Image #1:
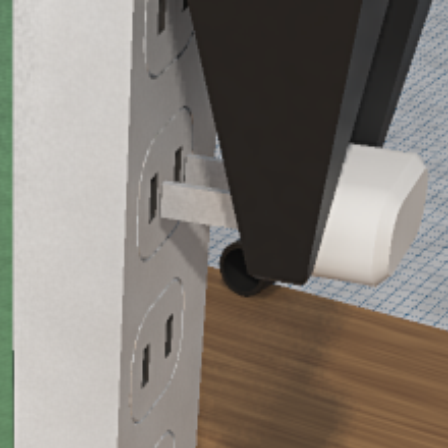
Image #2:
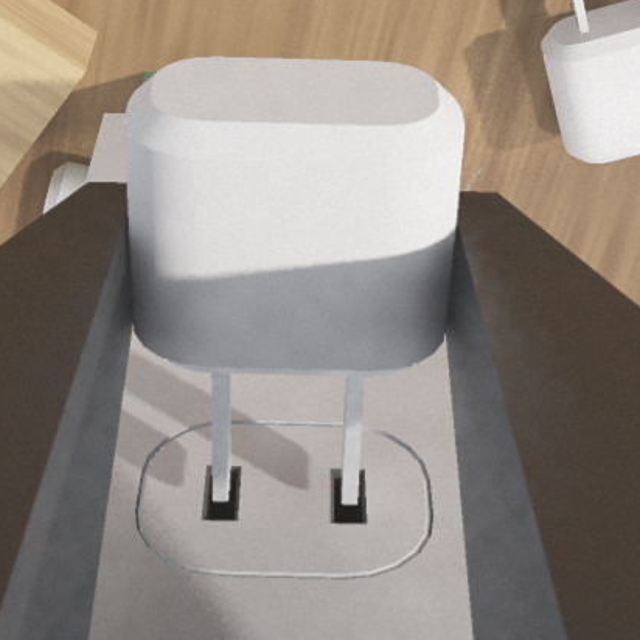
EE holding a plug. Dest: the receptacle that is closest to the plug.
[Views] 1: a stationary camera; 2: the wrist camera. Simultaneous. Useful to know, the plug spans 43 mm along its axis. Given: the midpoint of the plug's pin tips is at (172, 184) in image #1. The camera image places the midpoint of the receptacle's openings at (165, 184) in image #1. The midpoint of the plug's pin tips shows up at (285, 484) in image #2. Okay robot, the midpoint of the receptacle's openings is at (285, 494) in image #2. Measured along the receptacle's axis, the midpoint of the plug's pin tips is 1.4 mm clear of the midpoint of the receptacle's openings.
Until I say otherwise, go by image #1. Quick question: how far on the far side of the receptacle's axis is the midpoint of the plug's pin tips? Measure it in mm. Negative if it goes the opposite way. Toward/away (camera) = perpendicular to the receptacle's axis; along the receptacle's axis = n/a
0.0
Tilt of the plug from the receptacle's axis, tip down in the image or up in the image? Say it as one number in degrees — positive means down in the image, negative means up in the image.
0.0
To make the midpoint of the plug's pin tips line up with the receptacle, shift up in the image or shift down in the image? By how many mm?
Down, 0.1 mm
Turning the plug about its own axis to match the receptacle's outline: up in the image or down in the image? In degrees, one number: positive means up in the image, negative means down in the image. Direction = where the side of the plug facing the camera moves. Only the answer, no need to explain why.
0.0
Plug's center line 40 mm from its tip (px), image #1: (390, 218)
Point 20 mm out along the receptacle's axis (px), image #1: (271, 200)
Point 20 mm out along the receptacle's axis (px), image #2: (289, 330)
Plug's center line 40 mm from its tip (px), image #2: (294, 124)
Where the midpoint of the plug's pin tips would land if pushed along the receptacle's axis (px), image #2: (285, 494)
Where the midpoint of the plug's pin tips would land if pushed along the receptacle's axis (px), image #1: (165, 183)
